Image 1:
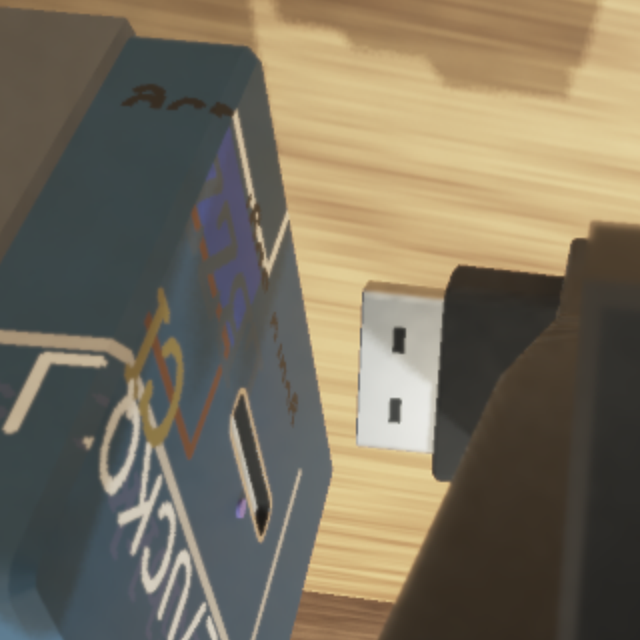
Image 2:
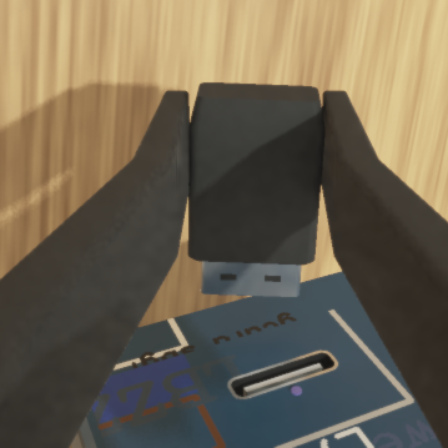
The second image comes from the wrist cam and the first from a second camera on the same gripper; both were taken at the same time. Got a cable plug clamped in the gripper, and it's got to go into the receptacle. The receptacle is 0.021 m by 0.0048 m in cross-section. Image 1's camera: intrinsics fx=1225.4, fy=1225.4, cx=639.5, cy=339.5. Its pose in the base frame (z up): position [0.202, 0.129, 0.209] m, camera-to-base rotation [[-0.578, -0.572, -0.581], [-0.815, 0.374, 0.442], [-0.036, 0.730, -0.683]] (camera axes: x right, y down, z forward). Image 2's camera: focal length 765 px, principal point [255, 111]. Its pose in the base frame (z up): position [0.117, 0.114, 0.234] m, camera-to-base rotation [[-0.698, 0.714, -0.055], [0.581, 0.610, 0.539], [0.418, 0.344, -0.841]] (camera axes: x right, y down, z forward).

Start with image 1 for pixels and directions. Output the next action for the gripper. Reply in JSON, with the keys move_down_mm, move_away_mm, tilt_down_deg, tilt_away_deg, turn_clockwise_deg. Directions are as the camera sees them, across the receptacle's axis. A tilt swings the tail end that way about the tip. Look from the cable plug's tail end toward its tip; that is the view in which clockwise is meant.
{"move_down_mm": 12.5, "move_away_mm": -10.0, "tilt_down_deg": -2, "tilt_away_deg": -2, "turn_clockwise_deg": -25}
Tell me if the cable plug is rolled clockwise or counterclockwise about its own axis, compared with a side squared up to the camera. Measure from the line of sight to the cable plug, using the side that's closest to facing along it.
Counterclockwise
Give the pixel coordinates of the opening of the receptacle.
[251, 468]
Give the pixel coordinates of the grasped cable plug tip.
[361, 364]
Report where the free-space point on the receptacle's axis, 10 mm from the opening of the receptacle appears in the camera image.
[345, 475]
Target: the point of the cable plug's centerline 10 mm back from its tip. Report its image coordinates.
[447, 373]
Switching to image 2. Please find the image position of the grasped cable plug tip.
[249, 290]
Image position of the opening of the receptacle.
[283, 373]
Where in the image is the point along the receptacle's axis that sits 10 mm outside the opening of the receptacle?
[284, 331]
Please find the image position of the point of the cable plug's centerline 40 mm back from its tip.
[258, 108]
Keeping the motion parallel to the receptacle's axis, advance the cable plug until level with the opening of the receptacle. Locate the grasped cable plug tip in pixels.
[249, 325]
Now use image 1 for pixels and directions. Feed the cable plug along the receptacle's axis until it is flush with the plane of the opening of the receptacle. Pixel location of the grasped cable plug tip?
[286, 358]
